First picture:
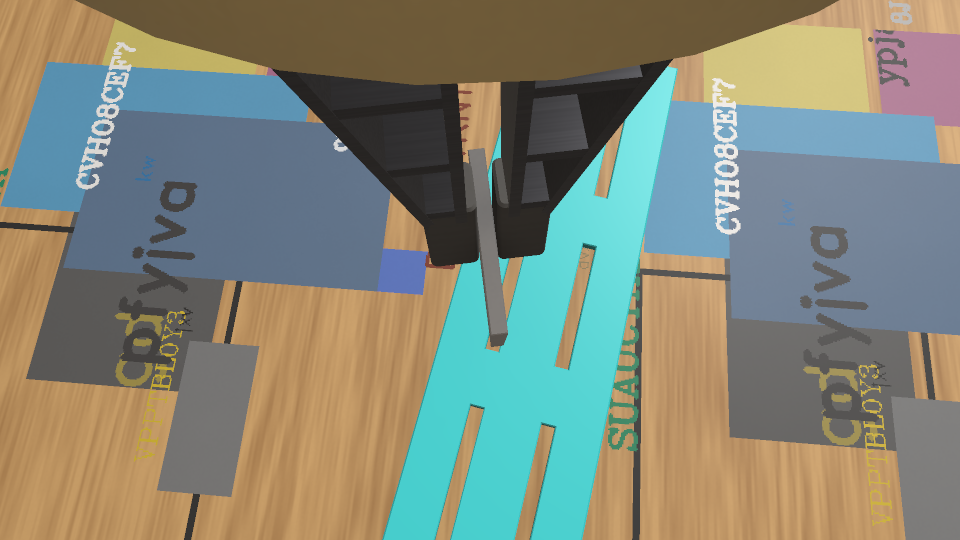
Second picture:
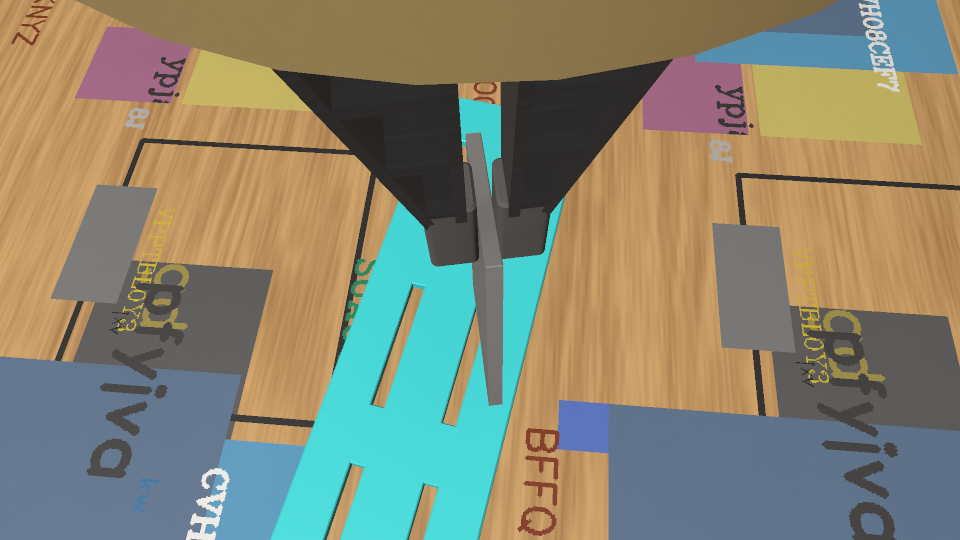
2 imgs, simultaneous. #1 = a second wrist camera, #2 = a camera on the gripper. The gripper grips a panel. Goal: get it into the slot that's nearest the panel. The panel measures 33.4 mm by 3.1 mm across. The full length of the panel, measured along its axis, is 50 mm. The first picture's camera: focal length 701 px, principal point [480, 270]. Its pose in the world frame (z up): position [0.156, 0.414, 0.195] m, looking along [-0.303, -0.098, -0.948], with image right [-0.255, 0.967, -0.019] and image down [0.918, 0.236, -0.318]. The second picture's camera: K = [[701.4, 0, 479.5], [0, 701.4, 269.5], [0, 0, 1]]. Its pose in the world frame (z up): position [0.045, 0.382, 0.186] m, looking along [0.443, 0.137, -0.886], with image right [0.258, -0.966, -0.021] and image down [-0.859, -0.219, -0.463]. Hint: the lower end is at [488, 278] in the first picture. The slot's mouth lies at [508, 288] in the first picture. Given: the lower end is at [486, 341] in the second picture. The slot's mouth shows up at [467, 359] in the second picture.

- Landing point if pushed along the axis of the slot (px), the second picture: [487, 356]
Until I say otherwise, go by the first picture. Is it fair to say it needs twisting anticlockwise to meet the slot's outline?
No
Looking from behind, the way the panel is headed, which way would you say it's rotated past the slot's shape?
Counterclockwise.
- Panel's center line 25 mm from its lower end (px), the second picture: [485, 278]
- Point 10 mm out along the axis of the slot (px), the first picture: [508, 276]
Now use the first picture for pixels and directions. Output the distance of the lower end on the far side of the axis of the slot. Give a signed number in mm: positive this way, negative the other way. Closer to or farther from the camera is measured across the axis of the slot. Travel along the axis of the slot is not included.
-0.8
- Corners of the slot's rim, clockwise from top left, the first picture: [517, 228], [529, 231], [498, 351], [485, 348]
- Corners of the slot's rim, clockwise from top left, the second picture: [478, 298], [491, 301], [455, 425], [441, 422]
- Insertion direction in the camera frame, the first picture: [0.02, 0.32, 0.95]
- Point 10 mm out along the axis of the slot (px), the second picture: [465, 344]
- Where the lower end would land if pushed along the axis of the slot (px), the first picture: [488, 290]
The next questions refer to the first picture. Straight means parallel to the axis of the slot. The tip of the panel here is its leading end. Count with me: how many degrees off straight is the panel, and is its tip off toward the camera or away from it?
10 degrees, away from the camera.
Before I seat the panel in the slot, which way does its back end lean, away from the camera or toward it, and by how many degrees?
Toward the camera, by 10 degrees.
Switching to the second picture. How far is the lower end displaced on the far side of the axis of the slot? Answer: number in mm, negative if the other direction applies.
+0.3
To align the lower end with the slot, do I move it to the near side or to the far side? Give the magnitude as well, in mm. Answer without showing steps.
0.3 mm to the near side
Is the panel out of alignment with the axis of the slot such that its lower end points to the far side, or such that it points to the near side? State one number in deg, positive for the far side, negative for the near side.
-10
